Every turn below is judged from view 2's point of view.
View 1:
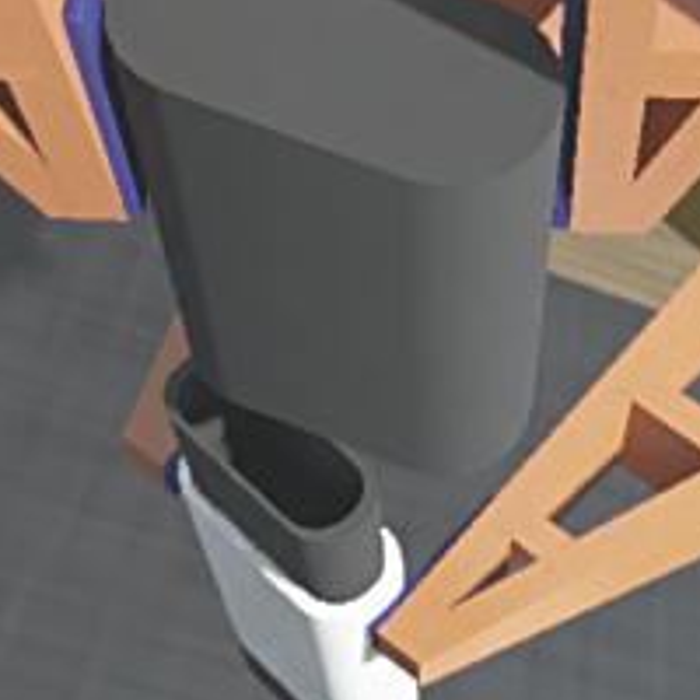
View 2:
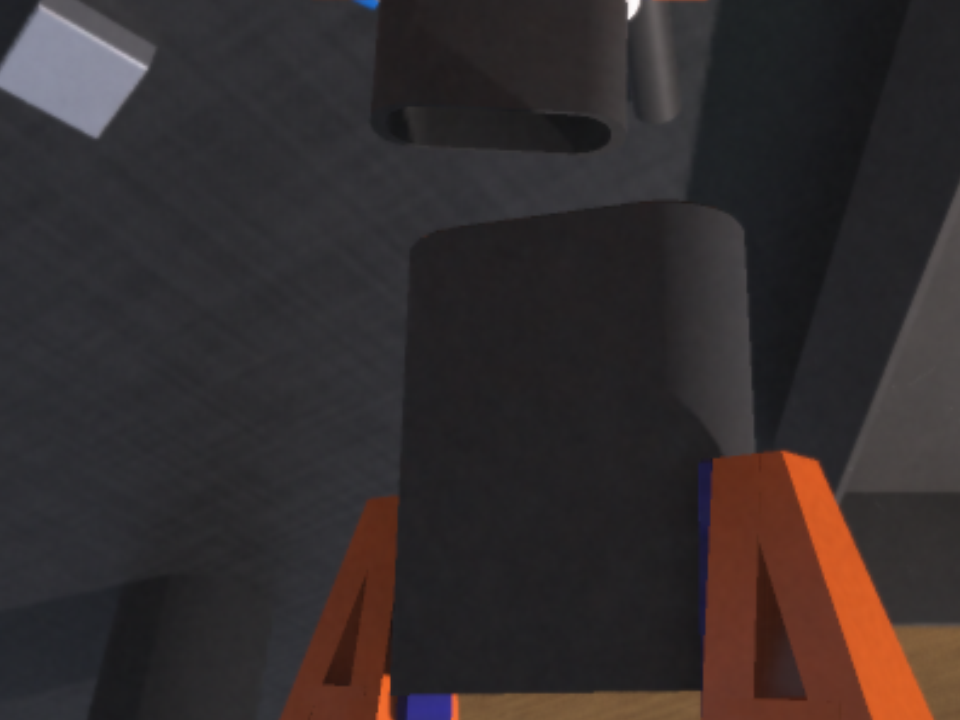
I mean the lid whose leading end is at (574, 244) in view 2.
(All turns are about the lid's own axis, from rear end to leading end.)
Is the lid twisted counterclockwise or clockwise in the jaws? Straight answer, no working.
clockwise
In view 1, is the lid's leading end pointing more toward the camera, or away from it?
away
